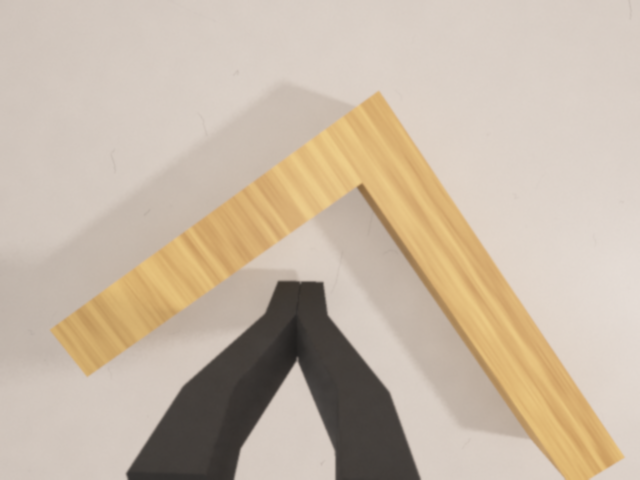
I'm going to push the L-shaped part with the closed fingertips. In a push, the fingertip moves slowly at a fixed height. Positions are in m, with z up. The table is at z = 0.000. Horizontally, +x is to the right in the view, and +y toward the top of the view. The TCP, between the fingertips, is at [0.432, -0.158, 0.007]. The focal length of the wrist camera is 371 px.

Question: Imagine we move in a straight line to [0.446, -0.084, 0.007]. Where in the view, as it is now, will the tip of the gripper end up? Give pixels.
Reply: [334, 131]

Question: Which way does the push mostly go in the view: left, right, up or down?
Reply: up

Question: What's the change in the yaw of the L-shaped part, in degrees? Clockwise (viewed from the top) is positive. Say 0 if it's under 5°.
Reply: 22

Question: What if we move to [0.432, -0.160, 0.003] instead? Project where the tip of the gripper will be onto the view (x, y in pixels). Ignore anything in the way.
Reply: [301, 306]
